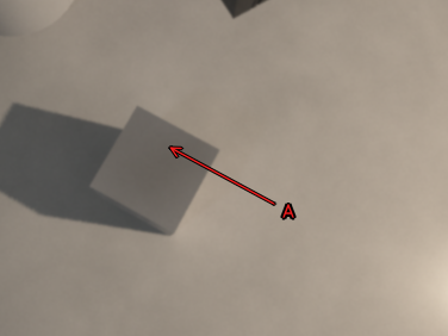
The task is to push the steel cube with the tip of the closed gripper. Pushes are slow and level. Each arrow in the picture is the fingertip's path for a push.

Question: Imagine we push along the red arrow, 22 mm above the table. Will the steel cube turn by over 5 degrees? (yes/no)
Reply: yes
